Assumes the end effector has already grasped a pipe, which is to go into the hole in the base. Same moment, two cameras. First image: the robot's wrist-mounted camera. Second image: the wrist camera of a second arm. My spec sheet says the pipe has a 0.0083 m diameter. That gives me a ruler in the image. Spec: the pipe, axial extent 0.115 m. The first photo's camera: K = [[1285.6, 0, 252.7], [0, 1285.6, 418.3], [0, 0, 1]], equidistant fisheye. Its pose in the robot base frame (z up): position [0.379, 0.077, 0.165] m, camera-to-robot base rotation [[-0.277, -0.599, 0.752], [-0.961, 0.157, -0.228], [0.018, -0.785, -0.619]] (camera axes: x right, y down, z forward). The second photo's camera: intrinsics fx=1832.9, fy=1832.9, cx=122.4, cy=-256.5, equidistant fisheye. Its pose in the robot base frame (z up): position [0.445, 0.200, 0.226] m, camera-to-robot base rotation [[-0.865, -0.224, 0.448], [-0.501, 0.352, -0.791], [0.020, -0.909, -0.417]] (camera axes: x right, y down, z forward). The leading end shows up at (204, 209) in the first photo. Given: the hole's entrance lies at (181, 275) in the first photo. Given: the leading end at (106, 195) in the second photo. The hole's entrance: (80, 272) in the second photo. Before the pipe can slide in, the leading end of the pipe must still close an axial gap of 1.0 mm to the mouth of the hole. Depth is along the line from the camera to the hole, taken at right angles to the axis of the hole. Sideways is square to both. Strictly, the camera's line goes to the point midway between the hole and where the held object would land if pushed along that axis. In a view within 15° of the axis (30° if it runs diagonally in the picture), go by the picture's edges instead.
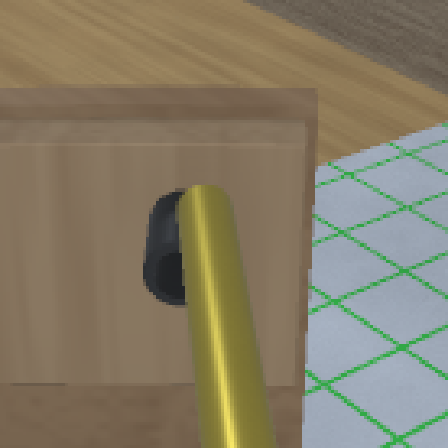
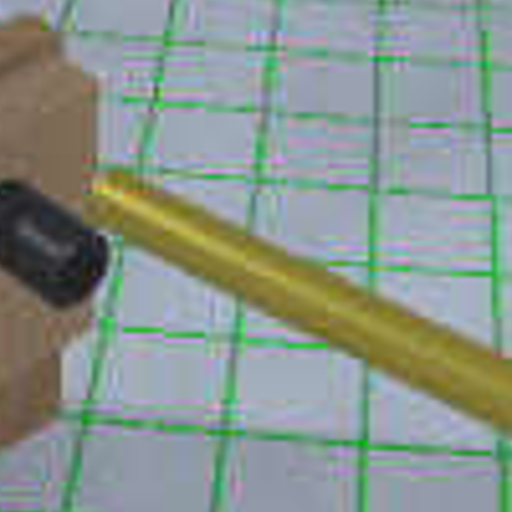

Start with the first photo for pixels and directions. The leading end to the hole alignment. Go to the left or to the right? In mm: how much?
2.8 mm left
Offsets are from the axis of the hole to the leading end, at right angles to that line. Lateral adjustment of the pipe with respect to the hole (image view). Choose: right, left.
Left
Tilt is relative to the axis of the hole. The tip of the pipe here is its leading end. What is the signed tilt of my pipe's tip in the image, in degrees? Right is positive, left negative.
-5.2°
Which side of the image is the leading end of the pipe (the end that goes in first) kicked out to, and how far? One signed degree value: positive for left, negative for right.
5.2°
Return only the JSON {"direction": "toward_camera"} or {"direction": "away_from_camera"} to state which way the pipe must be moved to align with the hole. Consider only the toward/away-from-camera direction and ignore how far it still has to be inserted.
{"direction": "away_from_camera"}
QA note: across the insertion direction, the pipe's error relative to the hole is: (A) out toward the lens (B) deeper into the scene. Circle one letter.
A
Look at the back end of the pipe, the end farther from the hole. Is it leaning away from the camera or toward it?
Toward it
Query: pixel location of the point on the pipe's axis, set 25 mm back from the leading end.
(217, 298)
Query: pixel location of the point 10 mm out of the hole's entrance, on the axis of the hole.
(178, 311)
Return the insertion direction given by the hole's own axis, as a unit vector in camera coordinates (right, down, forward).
[0.00, -0.62, 0.79]
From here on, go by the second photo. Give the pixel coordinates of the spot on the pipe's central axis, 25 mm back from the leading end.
(259, 274)
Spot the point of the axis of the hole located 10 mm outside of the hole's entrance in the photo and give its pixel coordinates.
(133, 309)
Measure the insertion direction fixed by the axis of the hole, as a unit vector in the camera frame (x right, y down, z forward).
[-0.70, -0.31, 0.65]
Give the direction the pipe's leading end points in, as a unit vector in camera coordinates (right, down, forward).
[-0.76, -0.26, 0.60]
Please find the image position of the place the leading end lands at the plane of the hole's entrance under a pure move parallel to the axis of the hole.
(101, 192)
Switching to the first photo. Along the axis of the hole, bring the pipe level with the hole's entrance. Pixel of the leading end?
(205, 206)
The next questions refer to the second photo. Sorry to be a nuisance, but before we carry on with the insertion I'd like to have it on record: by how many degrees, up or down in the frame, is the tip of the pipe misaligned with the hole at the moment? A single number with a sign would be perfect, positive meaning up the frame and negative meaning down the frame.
-5.1°
